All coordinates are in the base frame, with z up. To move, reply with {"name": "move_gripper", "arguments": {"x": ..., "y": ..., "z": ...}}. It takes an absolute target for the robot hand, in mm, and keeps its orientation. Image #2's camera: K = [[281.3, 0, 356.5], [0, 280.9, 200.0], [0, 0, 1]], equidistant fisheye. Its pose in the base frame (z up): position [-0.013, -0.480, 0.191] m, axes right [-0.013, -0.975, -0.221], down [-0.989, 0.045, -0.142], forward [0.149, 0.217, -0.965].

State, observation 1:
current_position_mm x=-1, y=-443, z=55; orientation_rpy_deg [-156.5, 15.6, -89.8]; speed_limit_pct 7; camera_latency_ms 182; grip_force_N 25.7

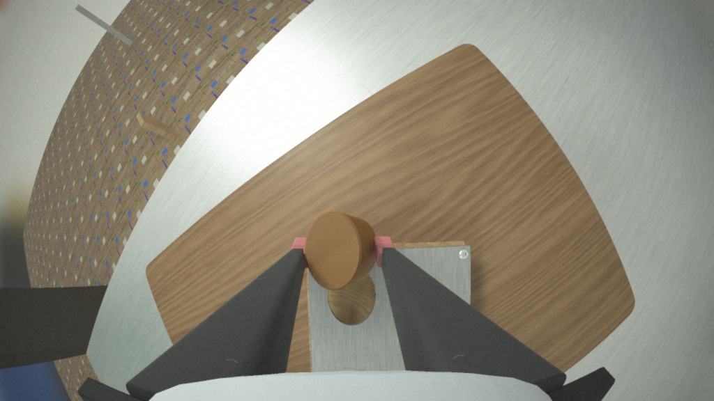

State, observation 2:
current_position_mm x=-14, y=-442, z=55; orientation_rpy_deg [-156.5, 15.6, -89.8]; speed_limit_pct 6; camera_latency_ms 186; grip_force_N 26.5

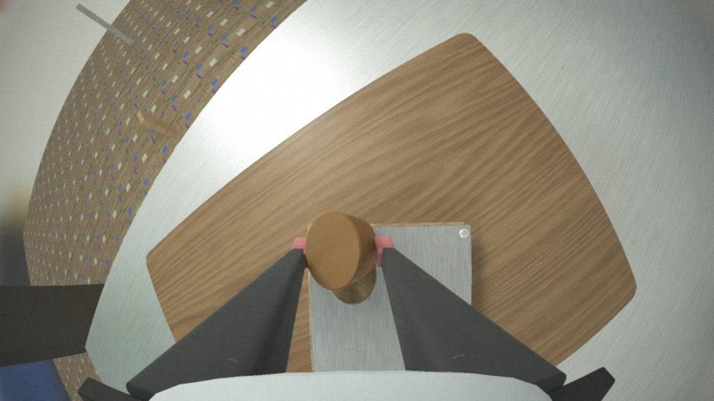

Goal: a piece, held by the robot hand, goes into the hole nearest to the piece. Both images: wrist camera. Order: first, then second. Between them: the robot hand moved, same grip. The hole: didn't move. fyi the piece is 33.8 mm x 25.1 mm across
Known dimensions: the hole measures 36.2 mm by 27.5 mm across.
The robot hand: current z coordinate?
55 mm
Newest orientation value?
[-156.5, 15.6, -89.8]
